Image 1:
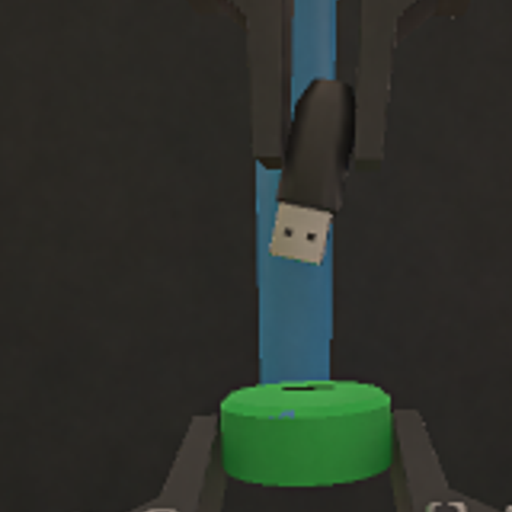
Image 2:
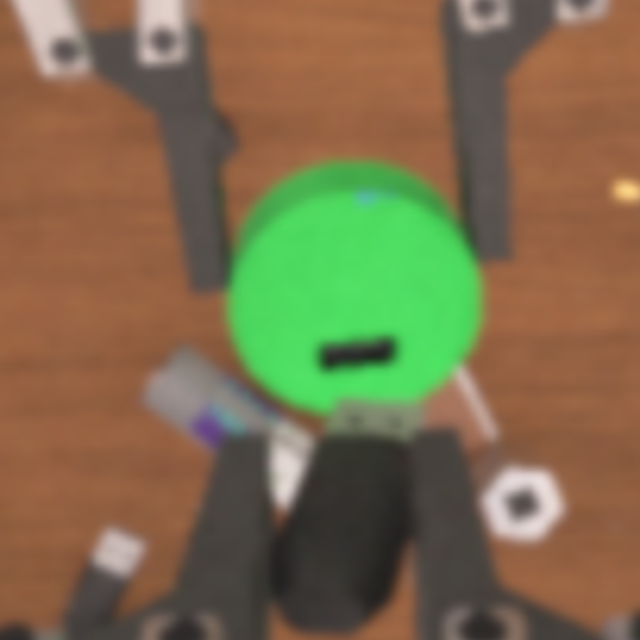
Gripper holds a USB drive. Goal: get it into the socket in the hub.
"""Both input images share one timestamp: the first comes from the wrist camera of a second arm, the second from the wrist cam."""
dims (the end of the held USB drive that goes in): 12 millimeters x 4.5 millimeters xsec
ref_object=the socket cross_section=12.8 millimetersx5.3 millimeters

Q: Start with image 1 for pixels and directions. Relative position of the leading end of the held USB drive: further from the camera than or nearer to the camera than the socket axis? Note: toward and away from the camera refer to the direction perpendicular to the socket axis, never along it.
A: nearer

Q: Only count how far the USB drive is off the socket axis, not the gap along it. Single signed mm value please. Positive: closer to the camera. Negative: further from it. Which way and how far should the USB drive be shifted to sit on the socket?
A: -7

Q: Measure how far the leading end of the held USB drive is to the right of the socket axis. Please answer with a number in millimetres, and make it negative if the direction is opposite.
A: -2

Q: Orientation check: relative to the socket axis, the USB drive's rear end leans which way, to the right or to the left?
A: right

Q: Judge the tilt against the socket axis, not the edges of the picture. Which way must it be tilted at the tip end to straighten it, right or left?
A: right

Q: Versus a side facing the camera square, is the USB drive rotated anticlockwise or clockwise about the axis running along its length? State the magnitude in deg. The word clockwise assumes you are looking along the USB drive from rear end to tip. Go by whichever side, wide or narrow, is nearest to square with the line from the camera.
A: Unclear from this view: probably between 25° clockwise and 4° anticlockwise. A closer look or another angle would help.
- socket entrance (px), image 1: (308, 388)
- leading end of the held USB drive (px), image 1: (295, 260)
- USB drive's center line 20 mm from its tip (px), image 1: (313, 173)
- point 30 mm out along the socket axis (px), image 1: (304, 264)
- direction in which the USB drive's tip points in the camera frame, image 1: [-0.21, 0.98, 0.06]
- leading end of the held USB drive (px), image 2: (381, 413)
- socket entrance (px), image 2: (357, 354)
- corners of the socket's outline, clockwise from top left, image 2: (315, 344), (396, 334), (399, 363), (319, 373)
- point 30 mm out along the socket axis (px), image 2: (372, 458)
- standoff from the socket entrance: 31 mm
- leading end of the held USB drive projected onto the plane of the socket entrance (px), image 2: (365, 311)
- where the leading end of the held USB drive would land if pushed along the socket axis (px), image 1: (299, 393)

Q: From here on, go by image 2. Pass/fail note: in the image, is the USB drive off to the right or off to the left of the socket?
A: Off to the right

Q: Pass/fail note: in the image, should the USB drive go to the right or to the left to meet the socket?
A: To the left
